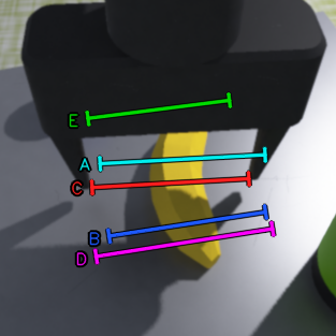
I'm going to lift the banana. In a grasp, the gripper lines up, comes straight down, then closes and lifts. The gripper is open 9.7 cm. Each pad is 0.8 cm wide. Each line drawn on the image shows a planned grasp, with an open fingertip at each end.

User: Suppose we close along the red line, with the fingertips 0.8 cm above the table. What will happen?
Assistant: It's held firmly, and lifts cleanly.
